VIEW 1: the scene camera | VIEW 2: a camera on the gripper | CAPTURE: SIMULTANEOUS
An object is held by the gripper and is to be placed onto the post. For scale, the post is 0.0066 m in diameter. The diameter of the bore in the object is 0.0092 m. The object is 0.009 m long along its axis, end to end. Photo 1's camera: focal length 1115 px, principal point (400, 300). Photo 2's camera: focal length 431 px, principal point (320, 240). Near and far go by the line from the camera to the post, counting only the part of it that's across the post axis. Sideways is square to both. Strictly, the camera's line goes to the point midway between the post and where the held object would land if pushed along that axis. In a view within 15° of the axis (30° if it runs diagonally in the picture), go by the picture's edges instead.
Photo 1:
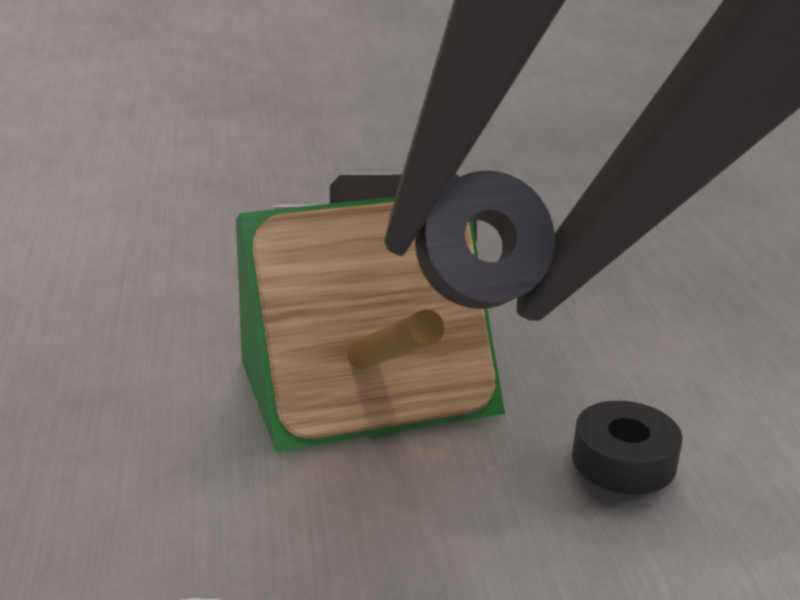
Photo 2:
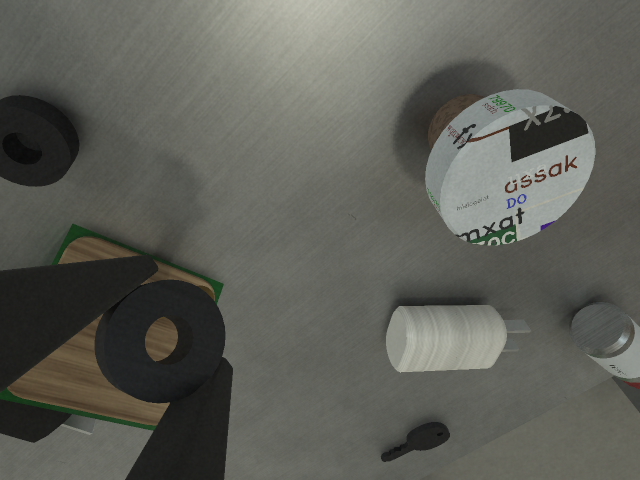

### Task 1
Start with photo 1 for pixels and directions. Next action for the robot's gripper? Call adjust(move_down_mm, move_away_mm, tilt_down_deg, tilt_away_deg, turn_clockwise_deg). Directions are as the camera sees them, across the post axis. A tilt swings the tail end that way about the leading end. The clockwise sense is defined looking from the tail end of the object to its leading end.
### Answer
adjust(9.2, -12.3, 2, 3, 0)
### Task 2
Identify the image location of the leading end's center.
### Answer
(477, 245)
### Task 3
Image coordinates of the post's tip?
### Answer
(427, 327)
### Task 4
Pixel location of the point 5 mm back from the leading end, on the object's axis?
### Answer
(485, 240)
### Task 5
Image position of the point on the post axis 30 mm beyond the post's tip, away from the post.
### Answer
(482, 304)
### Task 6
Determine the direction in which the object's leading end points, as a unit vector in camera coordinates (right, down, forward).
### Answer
[-0.20, 0.15, 0.97]
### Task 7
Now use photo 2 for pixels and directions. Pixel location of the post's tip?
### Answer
(201, 299)
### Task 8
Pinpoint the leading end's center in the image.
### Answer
(155, 338)
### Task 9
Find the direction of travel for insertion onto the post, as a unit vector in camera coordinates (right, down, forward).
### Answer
[-0.56, 0.19, 0.81]
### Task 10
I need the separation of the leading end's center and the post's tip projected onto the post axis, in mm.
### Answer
9.0
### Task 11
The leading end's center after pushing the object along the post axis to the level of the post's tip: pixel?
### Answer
(145, 338)
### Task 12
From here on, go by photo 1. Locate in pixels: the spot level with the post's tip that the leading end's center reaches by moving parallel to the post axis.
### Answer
(461, 254)
